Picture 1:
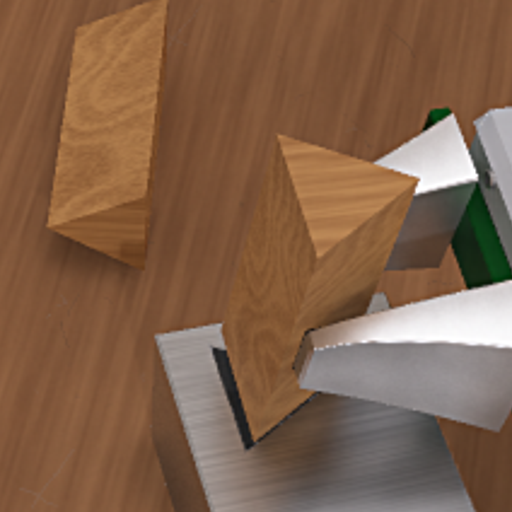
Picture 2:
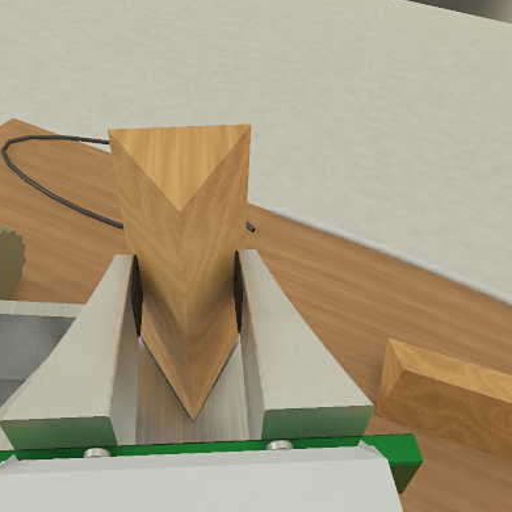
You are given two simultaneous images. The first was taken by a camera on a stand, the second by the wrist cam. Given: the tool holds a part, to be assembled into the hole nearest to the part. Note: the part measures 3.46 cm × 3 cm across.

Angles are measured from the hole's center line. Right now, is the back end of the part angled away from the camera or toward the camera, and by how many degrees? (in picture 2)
Toward the camera, 5 degrees
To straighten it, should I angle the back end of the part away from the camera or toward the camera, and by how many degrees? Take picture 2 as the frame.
Away from the camera, 5 degrees
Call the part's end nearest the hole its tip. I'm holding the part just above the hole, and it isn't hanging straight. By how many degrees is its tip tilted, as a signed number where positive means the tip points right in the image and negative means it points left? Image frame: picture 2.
7°
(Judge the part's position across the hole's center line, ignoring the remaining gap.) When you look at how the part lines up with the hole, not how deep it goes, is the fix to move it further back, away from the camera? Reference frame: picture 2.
Yes
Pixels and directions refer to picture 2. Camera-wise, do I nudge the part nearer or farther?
farther
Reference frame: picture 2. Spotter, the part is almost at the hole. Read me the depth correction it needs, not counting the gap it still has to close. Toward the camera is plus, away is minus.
-2 mm
